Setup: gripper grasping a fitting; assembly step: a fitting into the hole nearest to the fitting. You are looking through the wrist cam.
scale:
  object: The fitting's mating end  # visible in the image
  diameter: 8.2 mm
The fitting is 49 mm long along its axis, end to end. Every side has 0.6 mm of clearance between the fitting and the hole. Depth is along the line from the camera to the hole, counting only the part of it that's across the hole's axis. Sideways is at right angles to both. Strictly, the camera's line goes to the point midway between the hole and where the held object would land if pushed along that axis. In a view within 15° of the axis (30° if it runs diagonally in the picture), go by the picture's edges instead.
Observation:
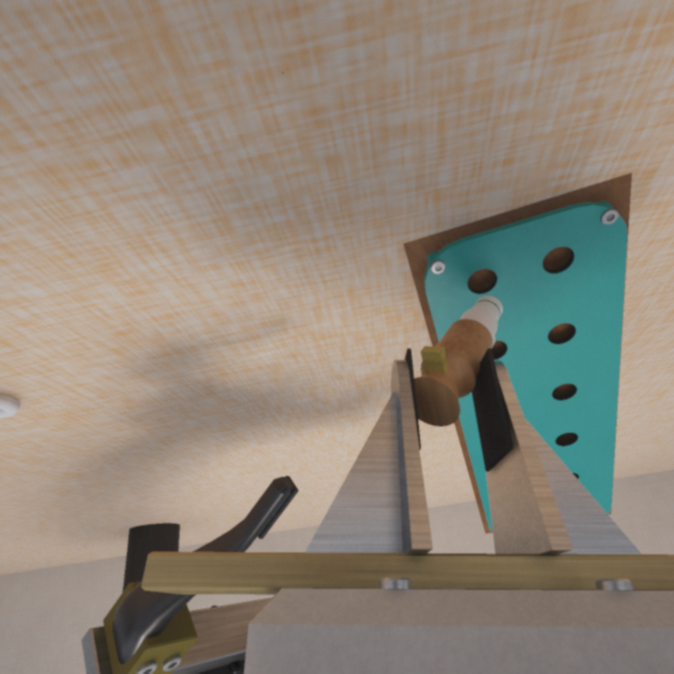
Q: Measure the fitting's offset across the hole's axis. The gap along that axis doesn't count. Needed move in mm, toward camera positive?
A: 3.8 mm

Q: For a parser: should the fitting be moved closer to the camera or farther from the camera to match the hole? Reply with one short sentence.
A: It should be moved closer to the camera.

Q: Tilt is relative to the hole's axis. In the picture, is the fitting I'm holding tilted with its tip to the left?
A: No

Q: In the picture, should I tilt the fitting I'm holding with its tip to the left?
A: Yes

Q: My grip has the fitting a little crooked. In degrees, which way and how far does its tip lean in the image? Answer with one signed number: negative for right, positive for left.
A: -24°

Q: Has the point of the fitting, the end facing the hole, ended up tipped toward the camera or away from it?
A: Away from it

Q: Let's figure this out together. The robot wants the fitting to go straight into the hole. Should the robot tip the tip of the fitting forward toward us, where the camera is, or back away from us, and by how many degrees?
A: Forward toward us, 20 degrees.

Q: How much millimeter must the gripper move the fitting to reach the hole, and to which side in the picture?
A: 1.5 mm to the right

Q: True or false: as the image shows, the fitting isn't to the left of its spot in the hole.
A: False
